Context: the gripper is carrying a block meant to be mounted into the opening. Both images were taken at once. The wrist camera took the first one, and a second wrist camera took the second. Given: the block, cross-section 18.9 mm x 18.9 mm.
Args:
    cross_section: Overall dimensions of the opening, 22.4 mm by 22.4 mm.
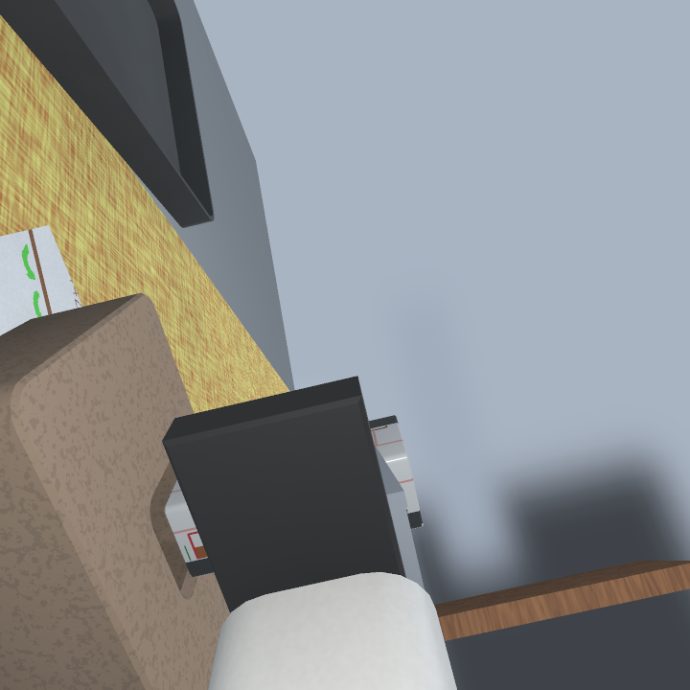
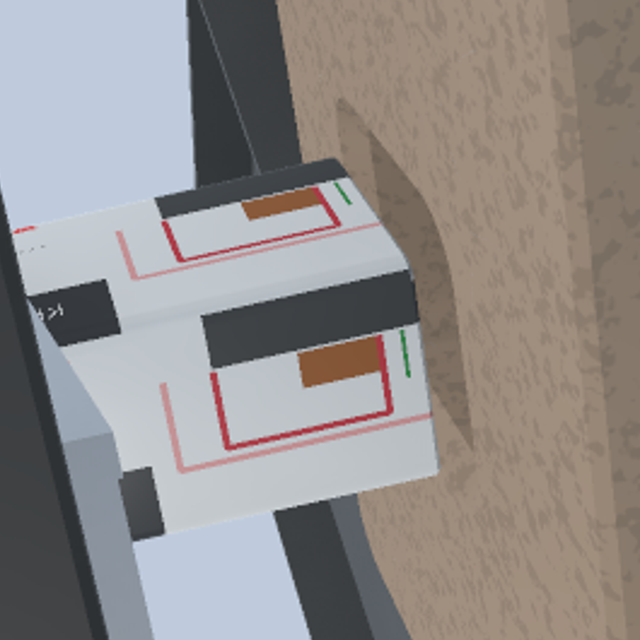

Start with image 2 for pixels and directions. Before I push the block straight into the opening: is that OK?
Yes. It's lined up and straight, so slide it straight in.
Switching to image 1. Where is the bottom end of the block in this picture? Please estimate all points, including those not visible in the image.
(188, 517)
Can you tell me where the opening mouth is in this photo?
(183, 521)
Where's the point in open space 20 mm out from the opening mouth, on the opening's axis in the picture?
(267, 502)
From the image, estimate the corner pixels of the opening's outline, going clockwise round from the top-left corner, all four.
(179, 454), (208, 528), (187, 596), (151, 512)
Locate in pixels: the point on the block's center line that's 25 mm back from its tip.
(294, 493)
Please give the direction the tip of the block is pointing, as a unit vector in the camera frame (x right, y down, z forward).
[-0.97, 0.23, 0.03]
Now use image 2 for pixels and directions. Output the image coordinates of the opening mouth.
(402, 293)
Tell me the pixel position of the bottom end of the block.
(385, 307)
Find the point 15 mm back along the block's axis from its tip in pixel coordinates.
(197, 350)
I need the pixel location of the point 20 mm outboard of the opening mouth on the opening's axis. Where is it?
(151, 350)
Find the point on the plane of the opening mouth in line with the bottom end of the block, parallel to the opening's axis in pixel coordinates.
(404, 303)
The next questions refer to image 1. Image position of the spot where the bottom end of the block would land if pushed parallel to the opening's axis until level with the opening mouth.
(181, 519)
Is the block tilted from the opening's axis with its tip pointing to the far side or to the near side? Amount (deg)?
0°
